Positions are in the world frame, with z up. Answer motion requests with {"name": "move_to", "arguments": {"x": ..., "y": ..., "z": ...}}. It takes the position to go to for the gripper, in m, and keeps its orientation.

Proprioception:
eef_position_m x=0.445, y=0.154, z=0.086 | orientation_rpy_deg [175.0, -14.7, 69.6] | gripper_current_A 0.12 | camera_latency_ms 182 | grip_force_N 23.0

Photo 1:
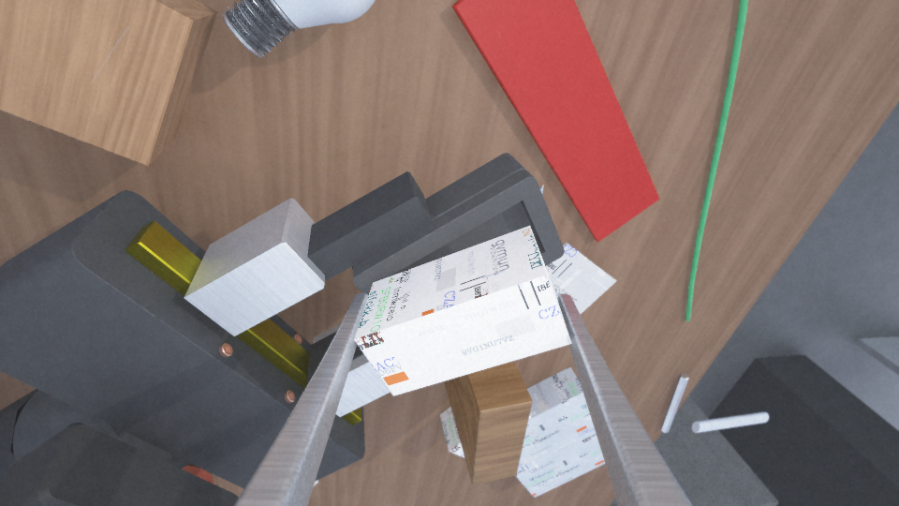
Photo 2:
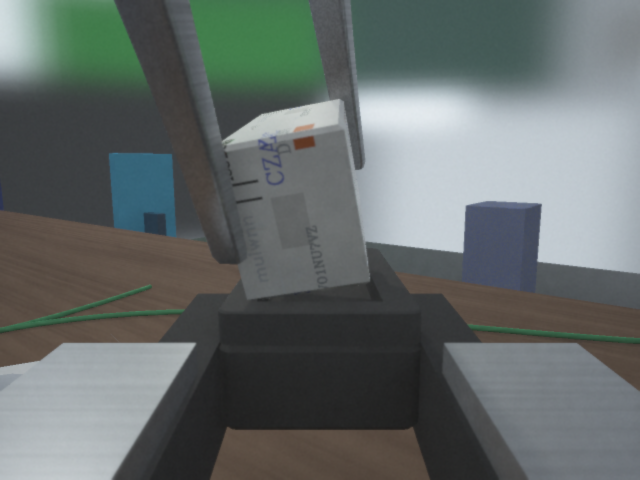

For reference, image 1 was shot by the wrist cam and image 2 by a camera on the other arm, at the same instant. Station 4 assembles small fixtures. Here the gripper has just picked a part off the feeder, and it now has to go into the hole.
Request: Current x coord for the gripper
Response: 0.445 m
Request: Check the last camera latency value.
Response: 182 ms
